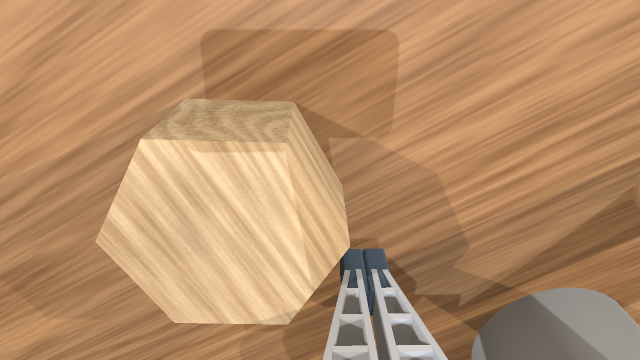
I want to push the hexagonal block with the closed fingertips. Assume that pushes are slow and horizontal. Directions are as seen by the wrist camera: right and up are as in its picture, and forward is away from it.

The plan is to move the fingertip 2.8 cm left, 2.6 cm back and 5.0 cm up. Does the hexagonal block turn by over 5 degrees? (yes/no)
yes

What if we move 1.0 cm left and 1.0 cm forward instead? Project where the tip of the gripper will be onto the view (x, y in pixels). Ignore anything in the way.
[339, 256]

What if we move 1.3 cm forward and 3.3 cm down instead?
[358, 323]

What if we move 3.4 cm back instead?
[371, 280]
